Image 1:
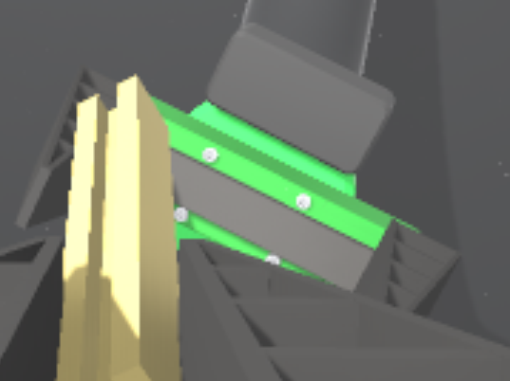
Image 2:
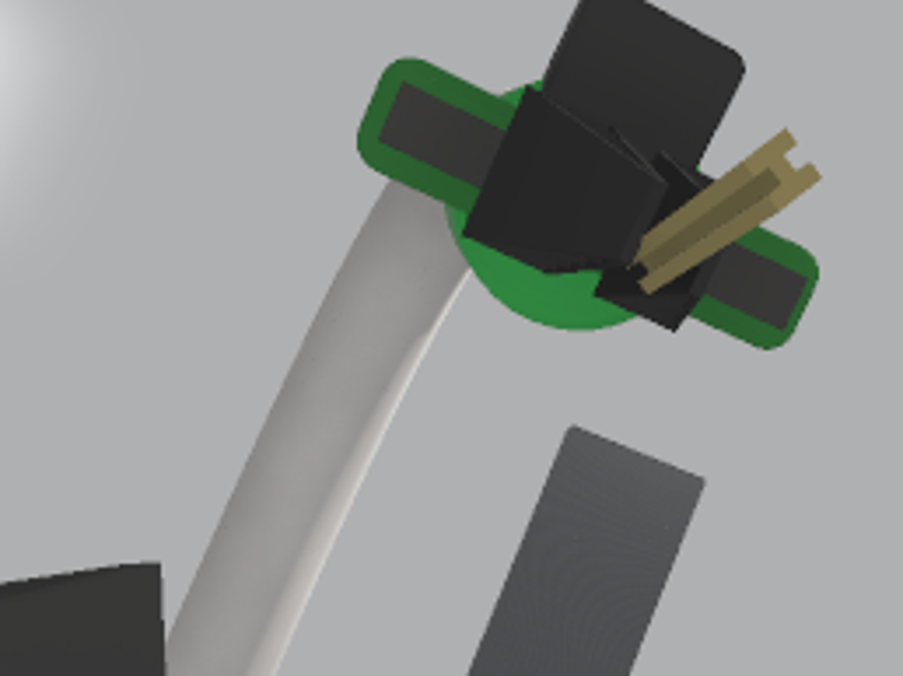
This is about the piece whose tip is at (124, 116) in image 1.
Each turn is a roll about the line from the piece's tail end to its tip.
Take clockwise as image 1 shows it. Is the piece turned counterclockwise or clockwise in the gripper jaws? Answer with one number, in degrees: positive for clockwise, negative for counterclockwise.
-30

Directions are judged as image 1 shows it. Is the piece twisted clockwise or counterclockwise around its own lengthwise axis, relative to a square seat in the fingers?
counterclockwise
